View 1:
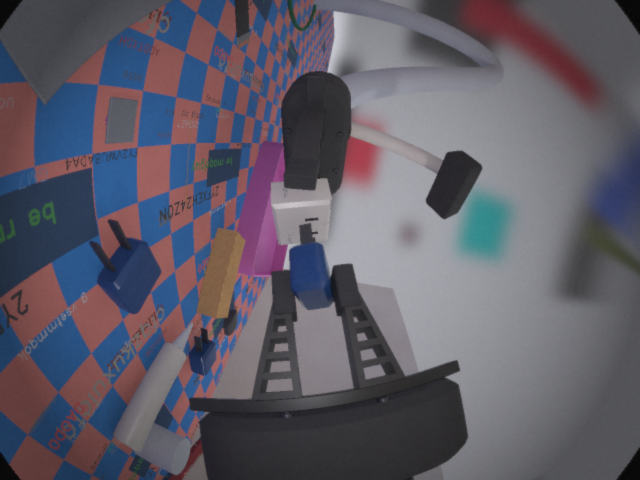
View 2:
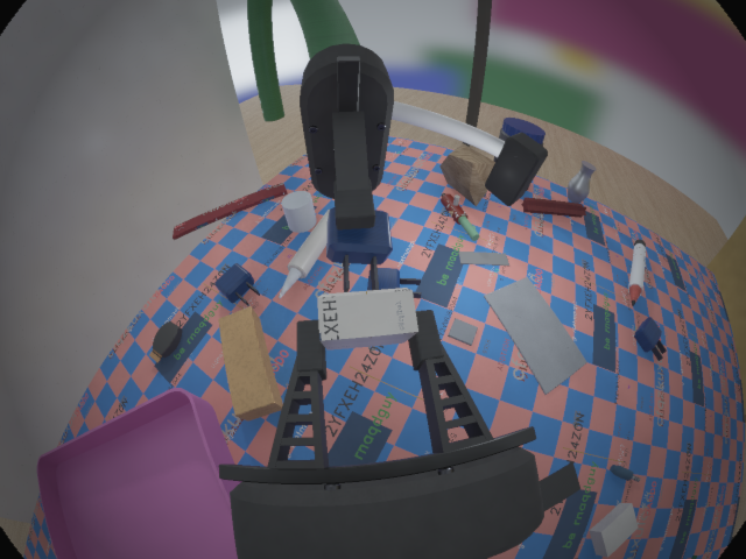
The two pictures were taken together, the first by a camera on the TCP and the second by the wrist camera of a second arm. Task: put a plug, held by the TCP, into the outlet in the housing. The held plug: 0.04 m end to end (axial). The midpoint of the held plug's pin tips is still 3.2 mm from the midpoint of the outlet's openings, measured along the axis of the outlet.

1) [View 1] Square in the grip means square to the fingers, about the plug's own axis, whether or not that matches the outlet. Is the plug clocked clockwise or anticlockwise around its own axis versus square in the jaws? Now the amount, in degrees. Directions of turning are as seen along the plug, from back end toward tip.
11.0° anticlockwise
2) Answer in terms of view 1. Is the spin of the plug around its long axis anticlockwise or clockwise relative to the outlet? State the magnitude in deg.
11.0° anticlockwise
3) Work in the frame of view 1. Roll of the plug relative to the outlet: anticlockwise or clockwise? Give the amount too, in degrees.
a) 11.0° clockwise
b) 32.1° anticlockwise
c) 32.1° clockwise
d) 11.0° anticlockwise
d
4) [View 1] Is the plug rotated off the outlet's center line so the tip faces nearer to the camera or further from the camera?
further
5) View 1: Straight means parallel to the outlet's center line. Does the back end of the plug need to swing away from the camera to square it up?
Yes
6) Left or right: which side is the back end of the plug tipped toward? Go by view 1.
Left
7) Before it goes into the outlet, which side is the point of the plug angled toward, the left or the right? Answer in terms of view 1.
It's angled toward the right.
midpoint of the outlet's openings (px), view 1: (311, 226)
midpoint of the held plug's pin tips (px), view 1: (307, 231)
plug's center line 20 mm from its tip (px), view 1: (310, 262)
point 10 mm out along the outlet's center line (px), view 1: (314, 241)
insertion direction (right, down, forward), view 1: [-0.14, -0.82, 0.55]
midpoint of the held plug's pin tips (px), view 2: (361, 292)
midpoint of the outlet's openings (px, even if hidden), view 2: (362, 297)
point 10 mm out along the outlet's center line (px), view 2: (359, 275)
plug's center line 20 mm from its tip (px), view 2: (359, 251)
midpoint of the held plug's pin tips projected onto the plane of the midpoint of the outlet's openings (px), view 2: (361, 299)
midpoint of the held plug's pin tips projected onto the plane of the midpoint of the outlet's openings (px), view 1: (306, 227)
